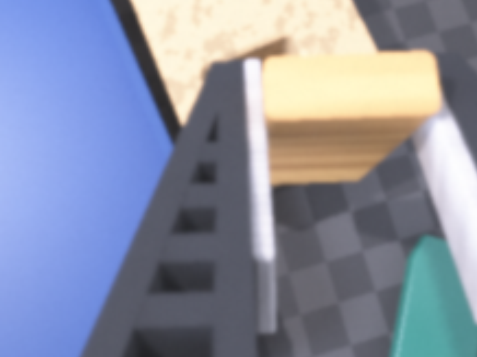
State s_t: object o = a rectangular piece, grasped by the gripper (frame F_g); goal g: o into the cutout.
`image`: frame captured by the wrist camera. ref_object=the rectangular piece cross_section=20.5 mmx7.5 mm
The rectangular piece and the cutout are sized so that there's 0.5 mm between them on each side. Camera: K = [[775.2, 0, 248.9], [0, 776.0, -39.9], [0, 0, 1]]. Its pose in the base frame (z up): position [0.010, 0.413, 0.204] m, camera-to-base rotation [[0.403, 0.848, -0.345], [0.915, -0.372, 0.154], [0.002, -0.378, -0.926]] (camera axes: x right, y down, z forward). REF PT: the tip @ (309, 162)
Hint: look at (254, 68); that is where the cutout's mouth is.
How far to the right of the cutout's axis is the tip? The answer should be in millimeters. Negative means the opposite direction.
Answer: 11

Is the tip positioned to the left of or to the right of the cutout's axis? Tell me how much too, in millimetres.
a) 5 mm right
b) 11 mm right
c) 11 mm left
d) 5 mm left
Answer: b

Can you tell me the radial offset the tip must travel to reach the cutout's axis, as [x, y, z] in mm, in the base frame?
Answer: [-24.1, -1.1, 0.0]

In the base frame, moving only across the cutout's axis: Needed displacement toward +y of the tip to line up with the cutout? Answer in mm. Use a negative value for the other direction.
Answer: -1

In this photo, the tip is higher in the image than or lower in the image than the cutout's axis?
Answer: lower

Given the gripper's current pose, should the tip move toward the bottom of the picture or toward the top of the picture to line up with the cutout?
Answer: up

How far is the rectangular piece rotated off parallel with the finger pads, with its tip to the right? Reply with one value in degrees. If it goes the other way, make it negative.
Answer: 0.0

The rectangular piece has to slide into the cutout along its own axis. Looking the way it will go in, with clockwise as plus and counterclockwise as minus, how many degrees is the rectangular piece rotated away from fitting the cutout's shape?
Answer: +21.7°

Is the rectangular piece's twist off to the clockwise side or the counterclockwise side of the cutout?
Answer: clockwise
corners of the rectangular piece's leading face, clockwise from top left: (256, 145), (359, 141), (362, 180), (258, 184)
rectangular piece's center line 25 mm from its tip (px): (320, 142)
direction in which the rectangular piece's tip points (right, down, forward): [0.00, 0.38, 0.93]

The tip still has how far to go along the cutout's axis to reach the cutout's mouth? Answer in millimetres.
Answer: Hard to tell when looking along the axis: about 0 to 14 mm. A side view would settle it.
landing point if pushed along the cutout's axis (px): (305, 169)
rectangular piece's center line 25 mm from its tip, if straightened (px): (320, 142)
